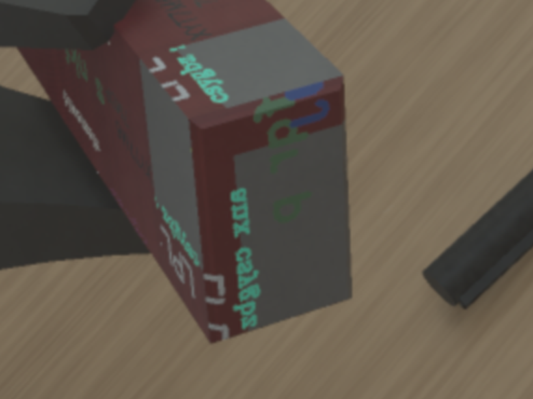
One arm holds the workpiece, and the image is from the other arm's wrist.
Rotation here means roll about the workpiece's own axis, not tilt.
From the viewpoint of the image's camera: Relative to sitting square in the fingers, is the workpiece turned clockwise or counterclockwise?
clockwise
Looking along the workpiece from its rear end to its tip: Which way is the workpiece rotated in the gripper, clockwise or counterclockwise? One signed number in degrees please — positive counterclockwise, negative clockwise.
27
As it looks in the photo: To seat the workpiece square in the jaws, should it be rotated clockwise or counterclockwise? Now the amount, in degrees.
counterclockwise, 27°
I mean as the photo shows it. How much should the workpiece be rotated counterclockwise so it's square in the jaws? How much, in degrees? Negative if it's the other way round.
27
